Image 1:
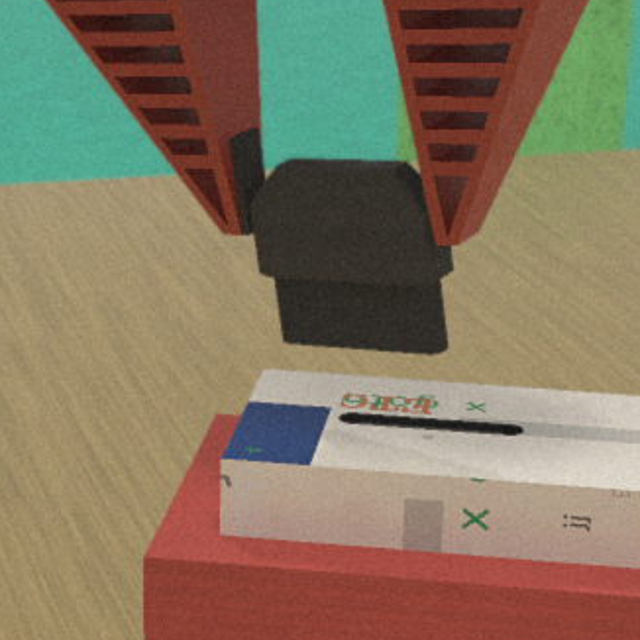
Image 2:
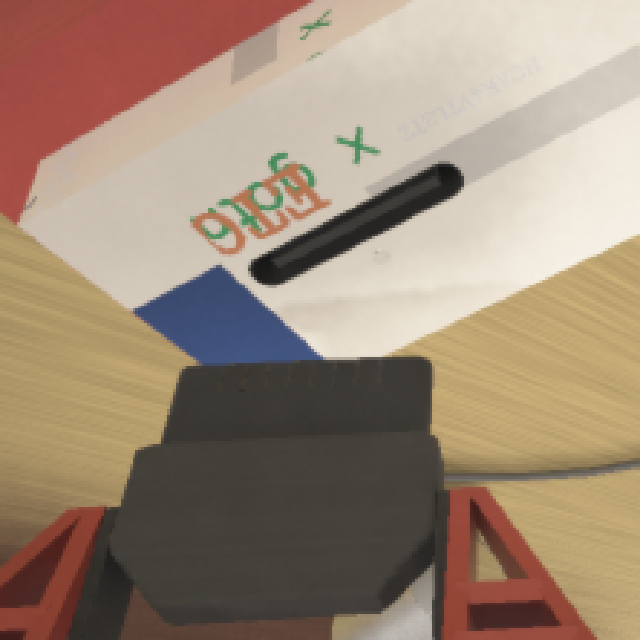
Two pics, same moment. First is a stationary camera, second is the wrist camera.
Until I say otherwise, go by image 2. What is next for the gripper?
Tilt the held connector's tail end 7° right and 5° toward the camera, pivoting on its leading end. Roll it 24° counterclockwise, as seen from its tail end. Shift the held connector 6 mm right and 10 mm toward the camera. Then push it straight in.

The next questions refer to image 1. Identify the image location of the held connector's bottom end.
(364, 344)

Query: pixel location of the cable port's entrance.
(430, 423)

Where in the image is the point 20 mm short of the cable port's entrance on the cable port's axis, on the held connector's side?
(436, 303)

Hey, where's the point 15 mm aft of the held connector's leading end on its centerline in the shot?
(352, 251)

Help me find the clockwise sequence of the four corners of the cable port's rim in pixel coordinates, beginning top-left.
(341, 411), (523, 425), (521, 436), (337, 422)

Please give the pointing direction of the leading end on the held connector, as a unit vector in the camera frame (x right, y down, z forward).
[0.12, 0.94, 0.33]

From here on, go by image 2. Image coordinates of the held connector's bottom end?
(308, 371)

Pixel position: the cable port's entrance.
(354, 227)

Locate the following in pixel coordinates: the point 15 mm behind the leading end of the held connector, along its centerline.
(291, 484)

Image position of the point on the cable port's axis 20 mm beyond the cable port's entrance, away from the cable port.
(362, 346)

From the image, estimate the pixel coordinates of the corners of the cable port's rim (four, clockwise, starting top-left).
(241, 265), (449, 157), (470, 188), (268, 291)

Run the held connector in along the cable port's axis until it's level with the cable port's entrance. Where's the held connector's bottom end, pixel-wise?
(308, 289)

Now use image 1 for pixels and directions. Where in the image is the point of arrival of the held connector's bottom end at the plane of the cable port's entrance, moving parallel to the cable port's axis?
(361, 430)
